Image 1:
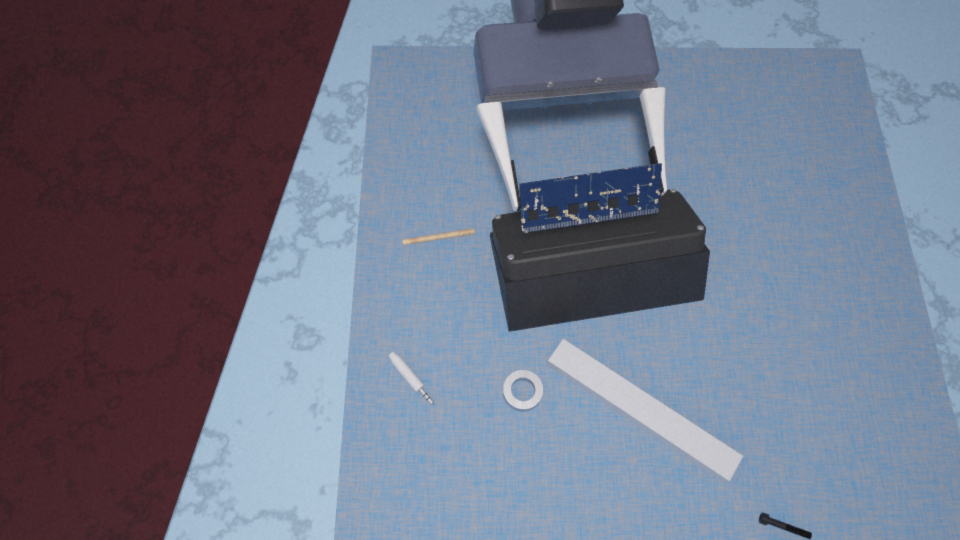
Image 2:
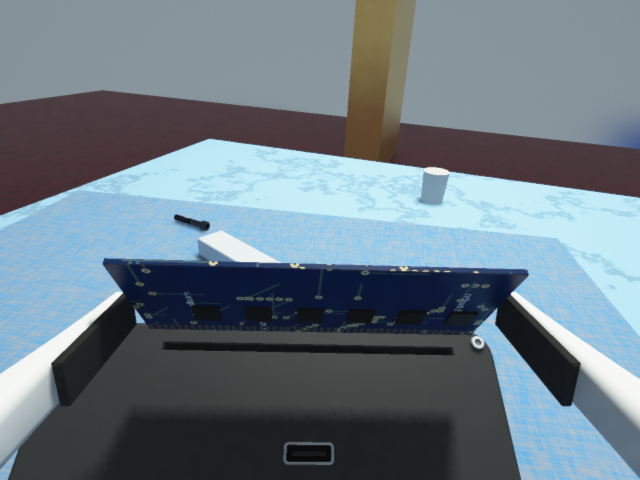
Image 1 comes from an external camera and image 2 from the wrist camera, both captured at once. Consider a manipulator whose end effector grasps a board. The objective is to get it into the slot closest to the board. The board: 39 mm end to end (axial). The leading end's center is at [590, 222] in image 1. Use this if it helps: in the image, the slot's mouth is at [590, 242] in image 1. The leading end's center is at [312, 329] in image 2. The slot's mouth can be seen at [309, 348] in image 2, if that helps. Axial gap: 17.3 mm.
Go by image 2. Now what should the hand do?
It's lined up and straight, so guide it straight in.
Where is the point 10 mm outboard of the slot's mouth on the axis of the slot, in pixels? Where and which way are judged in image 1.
[590, 231]
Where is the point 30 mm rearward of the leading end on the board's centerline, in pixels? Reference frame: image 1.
[591, 184]
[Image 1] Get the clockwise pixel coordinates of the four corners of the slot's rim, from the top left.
[525, 252], [654, 232], [655, 233], [525, 253]
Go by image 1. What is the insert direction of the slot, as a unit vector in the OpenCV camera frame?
[0.08, 0.80, 0.59]
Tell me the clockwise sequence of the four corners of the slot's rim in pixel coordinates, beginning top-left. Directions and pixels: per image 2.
[169, 342], [446, 348], [447, 354], [167, 349]
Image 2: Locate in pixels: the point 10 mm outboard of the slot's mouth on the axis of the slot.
[311, 338]
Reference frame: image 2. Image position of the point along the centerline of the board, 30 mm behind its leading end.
[318, 283]
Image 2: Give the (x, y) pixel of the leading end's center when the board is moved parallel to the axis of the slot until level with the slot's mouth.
[310, 349]
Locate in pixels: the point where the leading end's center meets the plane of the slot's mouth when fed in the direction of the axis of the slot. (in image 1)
[590, 242]
